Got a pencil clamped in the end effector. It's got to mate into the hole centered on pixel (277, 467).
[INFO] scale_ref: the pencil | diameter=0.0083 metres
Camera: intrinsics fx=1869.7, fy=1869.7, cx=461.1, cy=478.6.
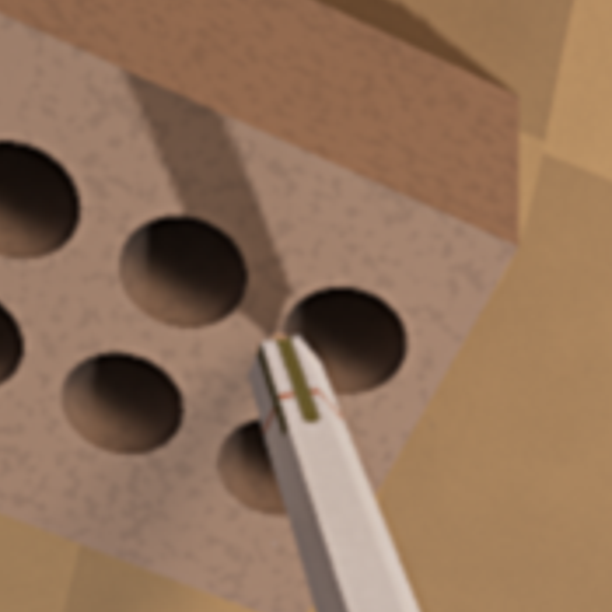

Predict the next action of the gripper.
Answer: Swing the pencil's tail end 10° left and 15° to the far side, pivoting on its leading end. Move the pencil 3.6 mm right and 18.8 mm to the far side. Then slide it straight in.
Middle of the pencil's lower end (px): (272, 335)
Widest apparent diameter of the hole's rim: 121 px
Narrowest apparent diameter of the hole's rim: 97 px
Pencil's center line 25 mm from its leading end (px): (298, 411)
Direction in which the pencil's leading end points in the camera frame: [-0.20, -0.39, 0.90]
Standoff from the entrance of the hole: 0.3 mm
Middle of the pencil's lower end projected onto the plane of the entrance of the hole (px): (273, 334)
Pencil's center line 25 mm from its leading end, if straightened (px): (247, 457)
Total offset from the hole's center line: 19.1 mm
